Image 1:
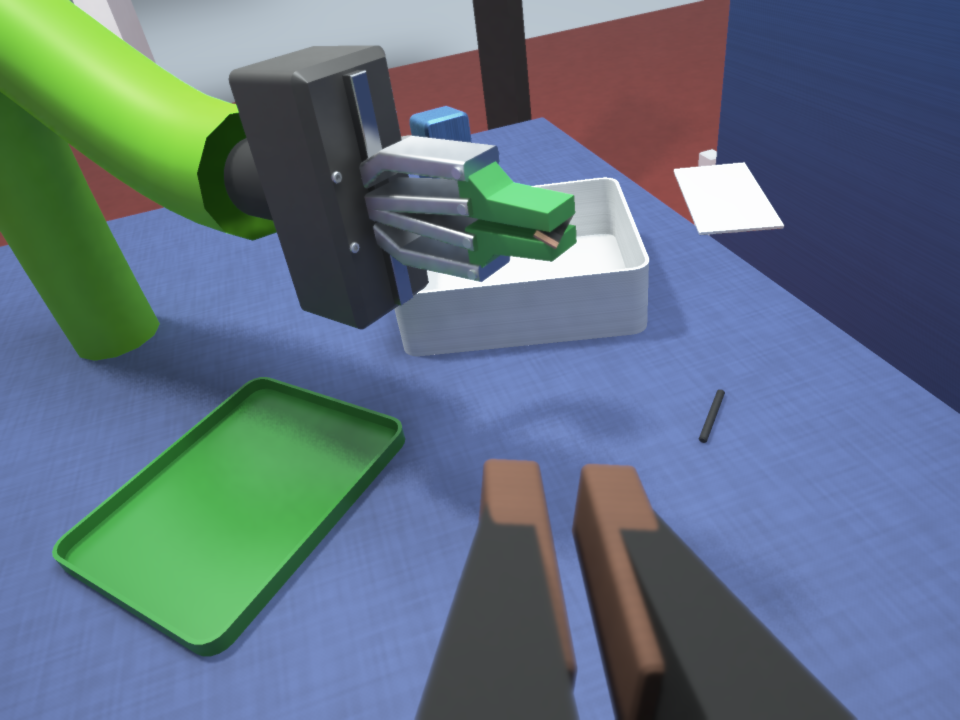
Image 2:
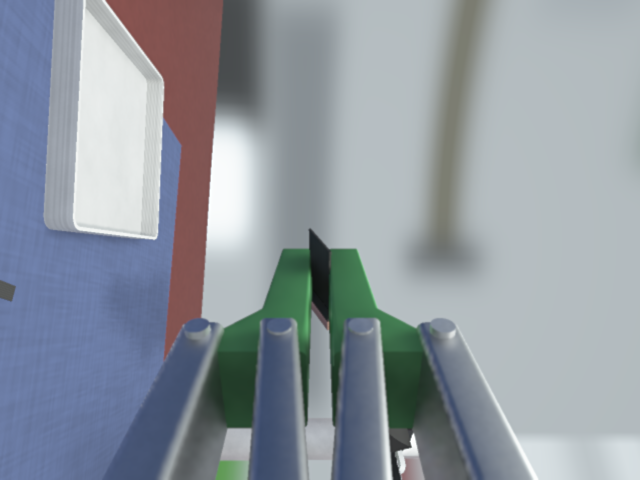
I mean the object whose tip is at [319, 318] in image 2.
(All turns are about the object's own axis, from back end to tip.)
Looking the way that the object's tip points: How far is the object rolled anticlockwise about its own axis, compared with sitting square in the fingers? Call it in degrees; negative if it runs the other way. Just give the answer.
31

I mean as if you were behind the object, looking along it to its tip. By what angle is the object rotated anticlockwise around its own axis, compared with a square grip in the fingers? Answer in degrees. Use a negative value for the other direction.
31

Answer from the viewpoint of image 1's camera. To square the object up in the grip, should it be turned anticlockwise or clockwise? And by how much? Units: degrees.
Anticlockwise, 31°

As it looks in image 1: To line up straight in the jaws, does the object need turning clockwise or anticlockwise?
Anticlockwise

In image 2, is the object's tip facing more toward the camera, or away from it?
Away
